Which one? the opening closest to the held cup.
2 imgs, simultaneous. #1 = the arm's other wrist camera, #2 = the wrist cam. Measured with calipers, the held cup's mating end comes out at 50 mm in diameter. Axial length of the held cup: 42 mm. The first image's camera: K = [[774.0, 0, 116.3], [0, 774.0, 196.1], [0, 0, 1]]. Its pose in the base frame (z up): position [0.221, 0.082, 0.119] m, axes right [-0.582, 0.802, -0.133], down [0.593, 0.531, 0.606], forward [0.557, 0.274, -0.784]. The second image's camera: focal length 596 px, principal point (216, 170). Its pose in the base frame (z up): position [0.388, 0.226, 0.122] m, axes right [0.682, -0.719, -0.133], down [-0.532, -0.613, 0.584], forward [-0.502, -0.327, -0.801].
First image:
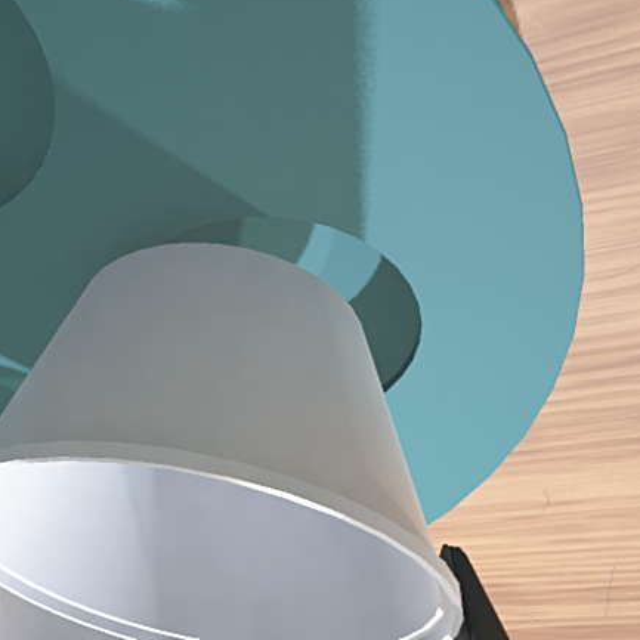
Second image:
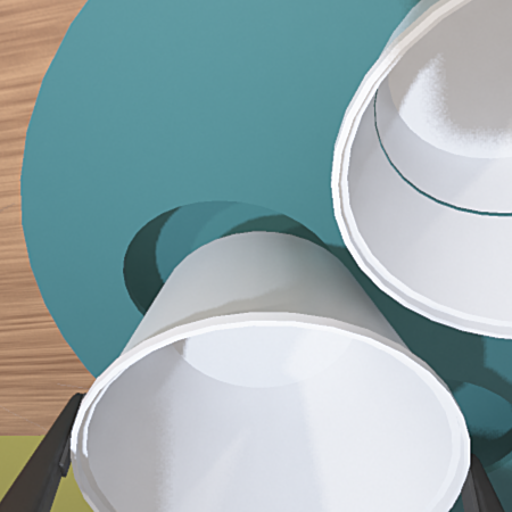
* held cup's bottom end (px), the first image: (217, 335)
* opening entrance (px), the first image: (262, 334)
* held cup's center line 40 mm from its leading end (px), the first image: (184, 567)
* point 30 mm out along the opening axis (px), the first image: (264, 479)
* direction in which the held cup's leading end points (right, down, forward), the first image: [0.21, -0.71, 0.67]
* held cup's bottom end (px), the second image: (260, 315)
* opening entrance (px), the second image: (231, 287)
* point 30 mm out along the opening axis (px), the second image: (215, 392)
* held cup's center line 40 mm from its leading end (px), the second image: (266, 460)
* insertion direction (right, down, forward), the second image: [0.13, -0.58, 0.80]
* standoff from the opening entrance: 0.0044 m
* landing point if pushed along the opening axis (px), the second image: (261, 302)
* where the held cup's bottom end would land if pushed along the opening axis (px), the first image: (218, 317)
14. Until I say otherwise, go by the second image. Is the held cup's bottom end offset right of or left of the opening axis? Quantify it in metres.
right, 0.0080 m
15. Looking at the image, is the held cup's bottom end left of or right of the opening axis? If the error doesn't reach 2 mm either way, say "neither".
right
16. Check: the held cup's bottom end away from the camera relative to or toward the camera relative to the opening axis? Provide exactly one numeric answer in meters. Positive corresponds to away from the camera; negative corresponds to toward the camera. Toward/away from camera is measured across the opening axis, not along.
0.0039
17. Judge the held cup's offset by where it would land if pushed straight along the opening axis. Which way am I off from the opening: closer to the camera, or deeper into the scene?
Deeper into the scene.
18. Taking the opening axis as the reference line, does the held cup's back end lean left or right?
right
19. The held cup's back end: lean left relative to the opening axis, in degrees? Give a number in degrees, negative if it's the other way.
-5
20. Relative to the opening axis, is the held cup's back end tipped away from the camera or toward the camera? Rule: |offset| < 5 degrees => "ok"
toward
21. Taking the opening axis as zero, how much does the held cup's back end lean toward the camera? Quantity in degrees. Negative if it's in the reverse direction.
8
